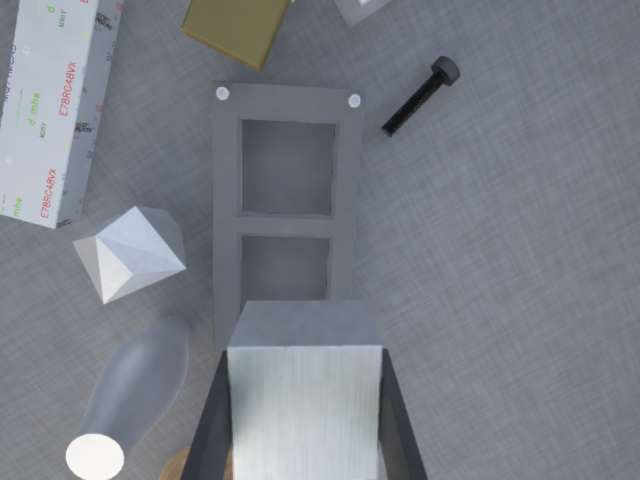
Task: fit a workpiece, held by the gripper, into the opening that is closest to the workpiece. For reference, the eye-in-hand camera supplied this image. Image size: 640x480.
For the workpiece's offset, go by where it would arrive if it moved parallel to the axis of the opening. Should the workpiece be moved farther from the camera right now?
No
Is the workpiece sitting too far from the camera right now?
Yes
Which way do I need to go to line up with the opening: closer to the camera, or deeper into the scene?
Closer to the camera.
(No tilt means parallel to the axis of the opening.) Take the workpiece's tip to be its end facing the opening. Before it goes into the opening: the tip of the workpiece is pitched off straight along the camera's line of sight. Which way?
Away from the lens
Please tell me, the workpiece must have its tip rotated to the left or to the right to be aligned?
To the left.
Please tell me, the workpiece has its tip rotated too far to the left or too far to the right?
Too far to the right.
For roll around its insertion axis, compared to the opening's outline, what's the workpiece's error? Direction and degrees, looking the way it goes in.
Counterclockwise 2°
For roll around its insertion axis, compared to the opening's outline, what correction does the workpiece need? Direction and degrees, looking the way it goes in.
Clockwise 2°
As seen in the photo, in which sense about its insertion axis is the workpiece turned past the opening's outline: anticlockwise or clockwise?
anticlockwise
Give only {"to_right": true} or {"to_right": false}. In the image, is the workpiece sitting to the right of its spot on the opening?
{"to_right": true}
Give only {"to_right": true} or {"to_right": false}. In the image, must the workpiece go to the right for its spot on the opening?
{"to_right": false}
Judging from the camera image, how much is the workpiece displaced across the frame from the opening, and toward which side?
8.6 mm toward the right
